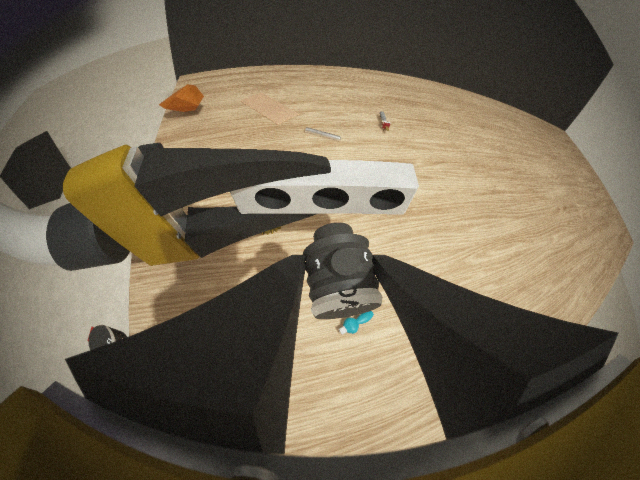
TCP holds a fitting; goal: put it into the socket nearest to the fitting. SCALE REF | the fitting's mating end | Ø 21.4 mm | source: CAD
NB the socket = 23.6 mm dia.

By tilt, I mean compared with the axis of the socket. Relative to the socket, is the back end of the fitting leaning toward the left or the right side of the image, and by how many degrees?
Toward the right side, 9 degrees
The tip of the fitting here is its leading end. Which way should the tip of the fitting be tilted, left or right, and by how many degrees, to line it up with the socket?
Right, 9 degrees
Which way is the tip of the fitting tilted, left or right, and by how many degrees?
Left, 9 degrees
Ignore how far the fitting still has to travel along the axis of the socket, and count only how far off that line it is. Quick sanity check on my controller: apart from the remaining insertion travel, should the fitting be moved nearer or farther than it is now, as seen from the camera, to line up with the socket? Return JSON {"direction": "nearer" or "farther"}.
{"direction": "farther"}
